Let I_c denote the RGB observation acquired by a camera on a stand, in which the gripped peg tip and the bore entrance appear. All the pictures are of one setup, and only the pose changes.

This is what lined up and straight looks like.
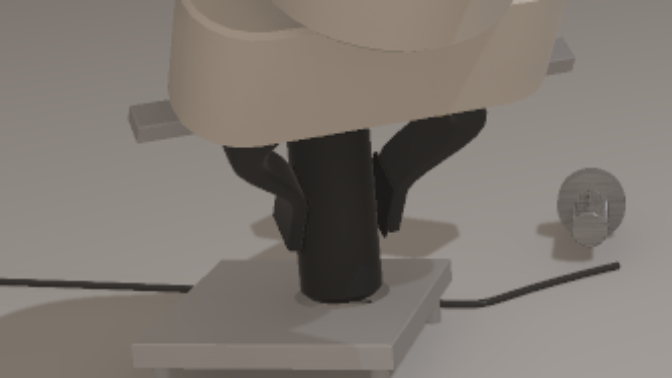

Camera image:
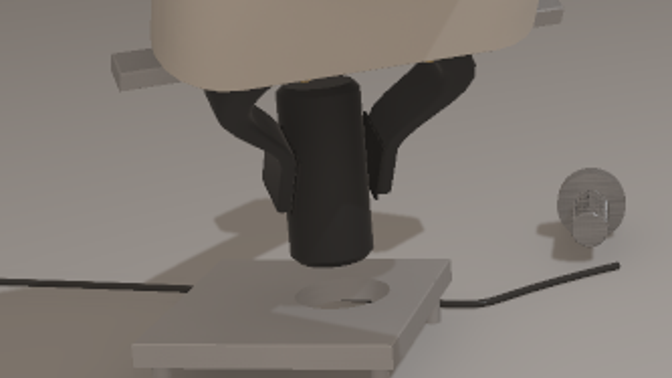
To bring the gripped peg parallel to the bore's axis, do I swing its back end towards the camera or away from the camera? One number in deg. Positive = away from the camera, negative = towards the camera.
0
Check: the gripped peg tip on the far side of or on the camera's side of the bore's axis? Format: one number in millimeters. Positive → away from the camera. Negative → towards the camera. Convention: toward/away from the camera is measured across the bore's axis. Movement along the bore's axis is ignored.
-6
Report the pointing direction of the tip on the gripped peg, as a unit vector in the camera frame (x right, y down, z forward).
[0.08, 0.98, 0.17]
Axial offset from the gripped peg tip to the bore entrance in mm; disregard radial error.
13 mm

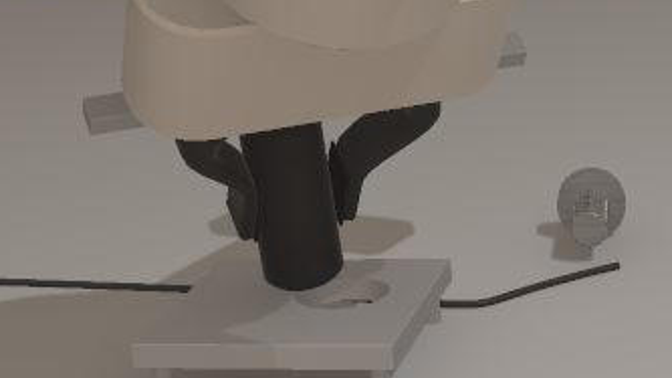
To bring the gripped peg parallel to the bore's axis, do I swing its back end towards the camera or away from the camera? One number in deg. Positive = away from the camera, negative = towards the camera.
9
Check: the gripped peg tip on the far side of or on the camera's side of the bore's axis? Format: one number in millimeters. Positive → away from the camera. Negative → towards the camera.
12
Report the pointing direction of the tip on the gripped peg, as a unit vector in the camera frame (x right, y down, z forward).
[0.13, 0.93, 0.34]
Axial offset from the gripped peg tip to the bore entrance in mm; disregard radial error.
3 mm

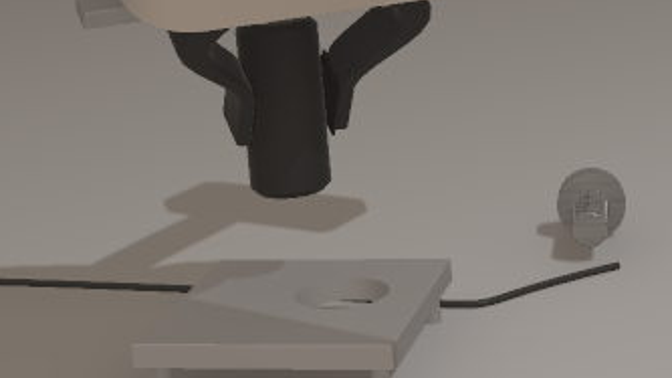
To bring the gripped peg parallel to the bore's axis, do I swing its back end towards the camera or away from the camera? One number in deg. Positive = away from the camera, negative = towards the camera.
0
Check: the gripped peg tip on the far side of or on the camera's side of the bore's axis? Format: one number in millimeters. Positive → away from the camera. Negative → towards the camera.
15
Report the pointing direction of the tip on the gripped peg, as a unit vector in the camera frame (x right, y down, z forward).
[0.08, 0.98, 0.18]
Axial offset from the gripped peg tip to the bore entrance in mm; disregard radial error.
28 mm

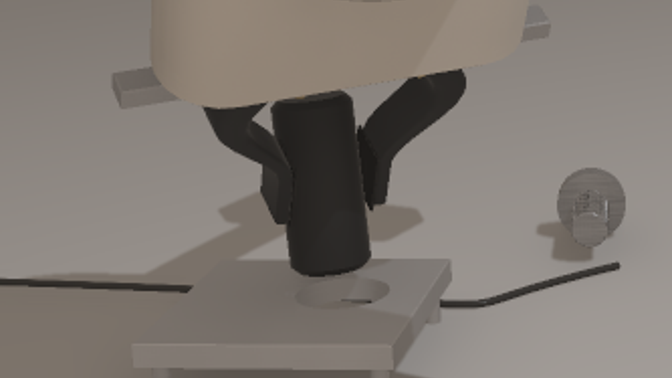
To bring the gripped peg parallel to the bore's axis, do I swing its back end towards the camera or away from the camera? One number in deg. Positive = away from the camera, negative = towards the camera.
-4
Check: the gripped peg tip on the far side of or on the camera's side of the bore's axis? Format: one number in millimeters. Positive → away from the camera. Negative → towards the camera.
7
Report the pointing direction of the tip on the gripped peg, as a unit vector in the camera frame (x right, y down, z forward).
[0.11, 0.99, 0.12]
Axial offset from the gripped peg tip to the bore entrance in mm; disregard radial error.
6 mm

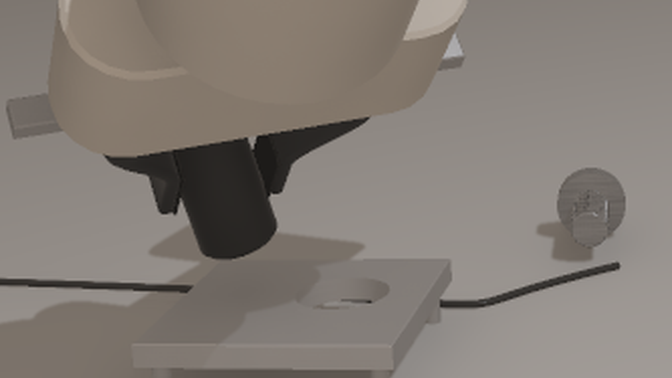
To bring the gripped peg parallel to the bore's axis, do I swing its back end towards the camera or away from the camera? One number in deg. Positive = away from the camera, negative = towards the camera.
8
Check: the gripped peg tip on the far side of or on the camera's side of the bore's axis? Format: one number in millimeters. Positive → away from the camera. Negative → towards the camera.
13
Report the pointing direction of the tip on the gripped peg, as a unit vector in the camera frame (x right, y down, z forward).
[0.28, 0.90, 0.32]
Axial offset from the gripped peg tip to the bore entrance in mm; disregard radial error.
14 mm

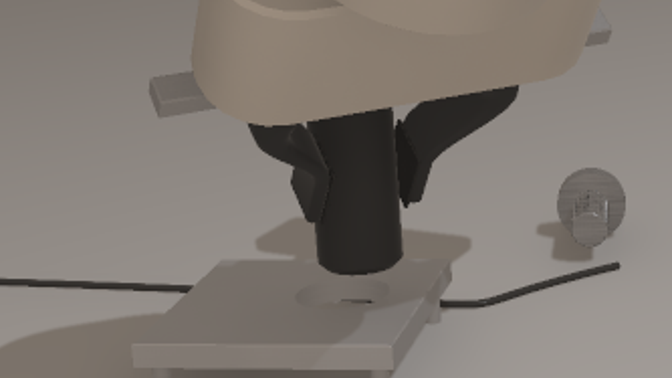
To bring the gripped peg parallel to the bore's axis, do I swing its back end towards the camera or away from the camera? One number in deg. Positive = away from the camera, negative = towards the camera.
-1
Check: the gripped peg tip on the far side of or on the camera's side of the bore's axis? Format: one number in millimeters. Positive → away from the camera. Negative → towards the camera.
-18
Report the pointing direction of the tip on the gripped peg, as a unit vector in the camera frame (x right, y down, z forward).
[0.07, 0.98, 0.17]
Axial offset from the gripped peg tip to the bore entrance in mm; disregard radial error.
14 mm

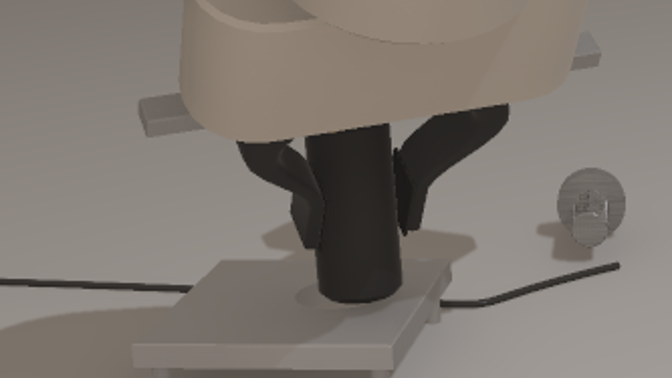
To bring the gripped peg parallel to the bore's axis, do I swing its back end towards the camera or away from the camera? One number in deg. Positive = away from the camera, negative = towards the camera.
0
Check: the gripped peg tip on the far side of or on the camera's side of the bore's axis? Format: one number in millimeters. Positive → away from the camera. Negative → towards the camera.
-14
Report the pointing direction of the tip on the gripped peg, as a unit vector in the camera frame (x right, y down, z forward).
[0.08, 0.98, 0.18]
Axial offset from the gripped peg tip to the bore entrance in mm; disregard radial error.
4 mm
